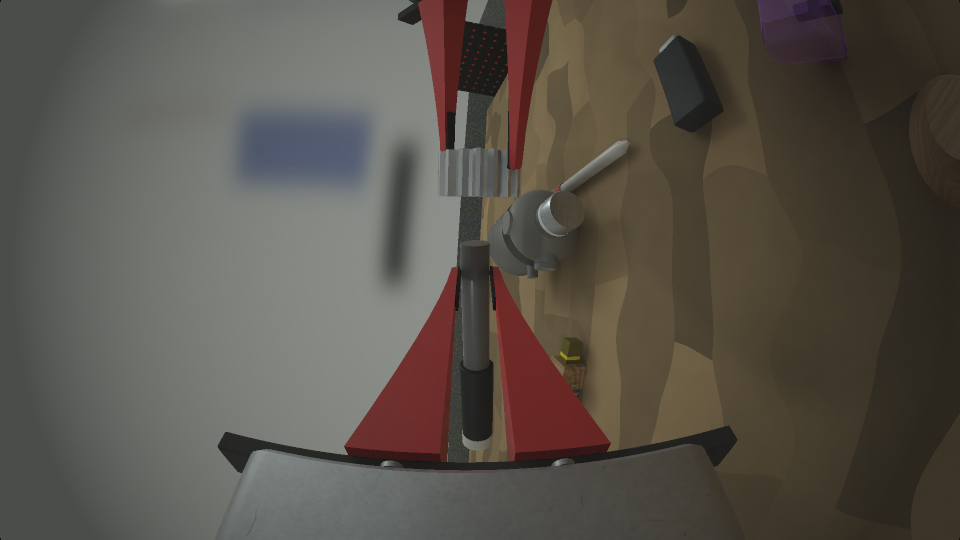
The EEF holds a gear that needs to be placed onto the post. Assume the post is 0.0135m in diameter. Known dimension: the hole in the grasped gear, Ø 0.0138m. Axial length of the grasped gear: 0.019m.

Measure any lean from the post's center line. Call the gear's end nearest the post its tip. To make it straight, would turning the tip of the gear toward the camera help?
No
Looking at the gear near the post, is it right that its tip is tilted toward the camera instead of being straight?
Yes
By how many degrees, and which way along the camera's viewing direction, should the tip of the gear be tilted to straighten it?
5° away from the camera
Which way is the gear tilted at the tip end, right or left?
Left
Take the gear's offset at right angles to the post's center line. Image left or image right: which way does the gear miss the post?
Image right
